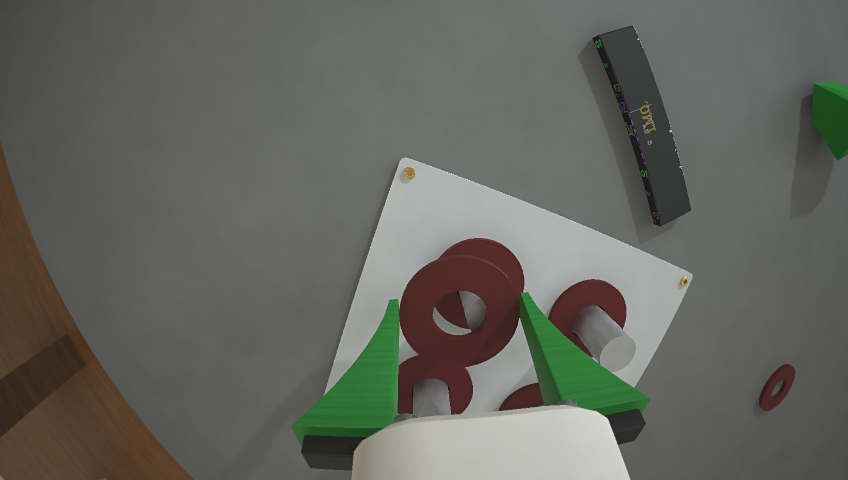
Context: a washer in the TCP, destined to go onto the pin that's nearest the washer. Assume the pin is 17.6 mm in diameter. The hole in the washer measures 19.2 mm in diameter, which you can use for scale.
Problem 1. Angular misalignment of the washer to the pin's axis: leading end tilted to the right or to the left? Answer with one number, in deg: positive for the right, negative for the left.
1
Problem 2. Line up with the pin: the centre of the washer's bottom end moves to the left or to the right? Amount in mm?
10.2 mm right
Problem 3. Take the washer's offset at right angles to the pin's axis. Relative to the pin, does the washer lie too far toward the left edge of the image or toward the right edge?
It lies too far toward the left edge.
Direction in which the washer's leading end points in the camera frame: [0.01, -0.24, 0.97]
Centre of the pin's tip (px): x=490, y=317
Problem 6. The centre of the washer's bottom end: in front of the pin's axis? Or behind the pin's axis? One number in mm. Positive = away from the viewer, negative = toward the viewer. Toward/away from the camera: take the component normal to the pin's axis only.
-6.7
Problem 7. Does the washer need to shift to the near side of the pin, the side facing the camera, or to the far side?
far
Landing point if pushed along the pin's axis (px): x=459, y=310
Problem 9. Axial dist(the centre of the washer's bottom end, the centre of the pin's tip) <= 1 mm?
Yes
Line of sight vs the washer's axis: 25°
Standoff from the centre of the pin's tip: 0.7 mm
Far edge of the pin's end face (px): x=496, y=337
